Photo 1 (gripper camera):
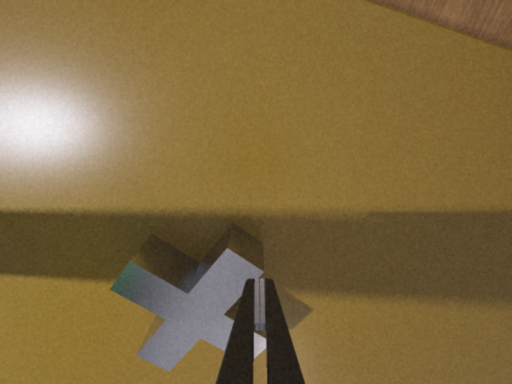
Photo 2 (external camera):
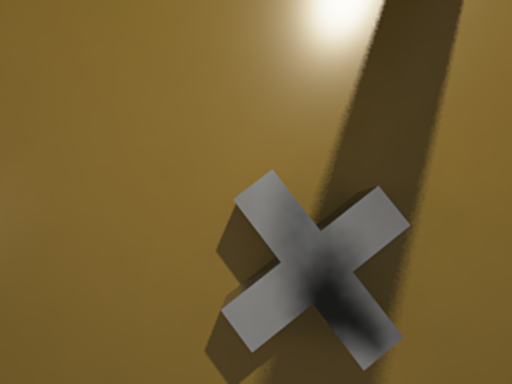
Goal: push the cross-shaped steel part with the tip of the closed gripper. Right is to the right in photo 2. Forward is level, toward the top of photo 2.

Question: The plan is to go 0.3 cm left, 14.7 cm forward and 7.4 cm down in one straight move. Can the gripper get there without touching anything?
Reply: No.
